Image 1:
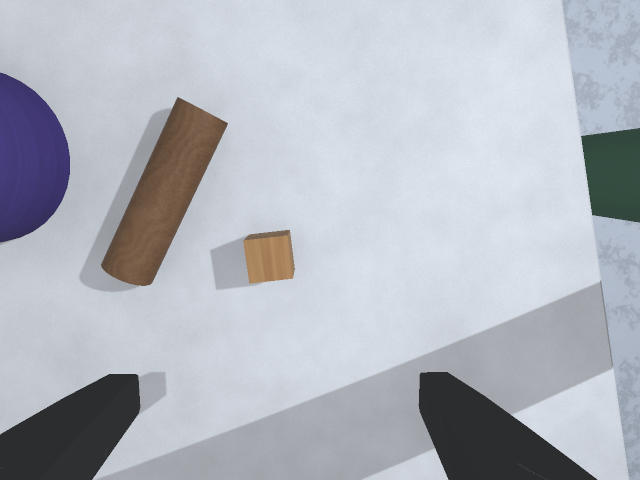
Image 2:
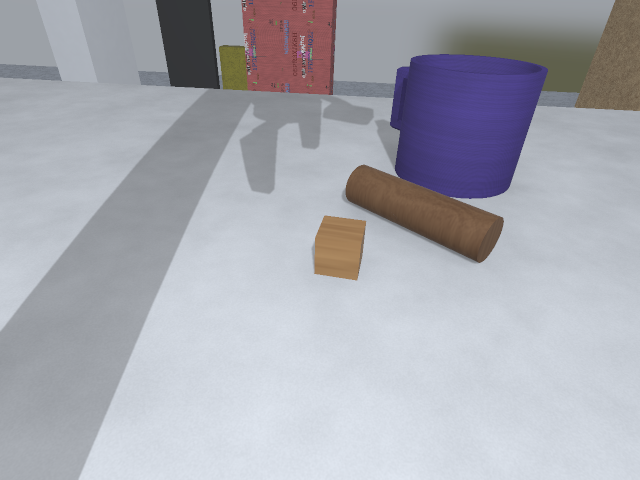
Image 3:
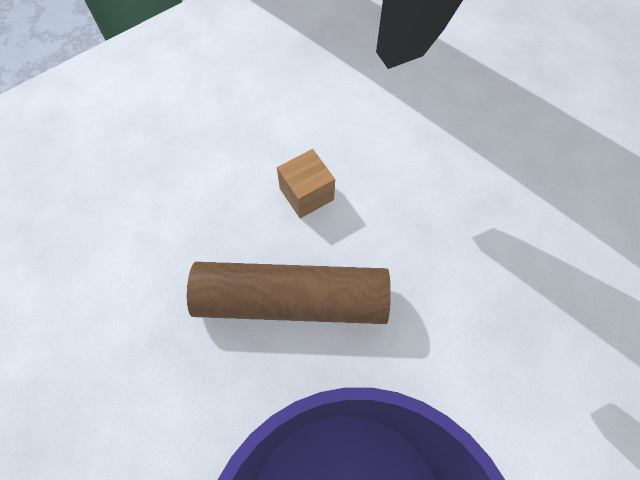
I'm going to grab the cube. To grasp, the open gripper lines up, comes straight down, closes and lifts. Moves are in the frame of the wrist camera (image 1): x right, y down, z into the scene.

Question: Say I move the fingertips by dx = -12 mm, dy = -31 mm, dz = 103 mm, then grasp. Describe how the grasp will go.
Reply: It's held firmly, and lifts cleanly.

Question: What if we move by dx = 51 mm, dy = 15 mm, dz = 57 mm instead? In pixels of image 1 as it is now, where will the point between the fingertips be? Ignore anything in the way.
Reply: (415, 381)

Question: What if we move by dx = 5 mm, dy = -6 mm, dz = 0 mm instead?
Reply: (296, 367)

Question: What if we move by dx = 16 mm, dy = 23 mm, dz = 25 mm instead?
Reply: (334, 432)

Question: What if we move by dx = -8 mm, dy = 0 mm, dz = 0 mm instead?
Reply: (252, 390)
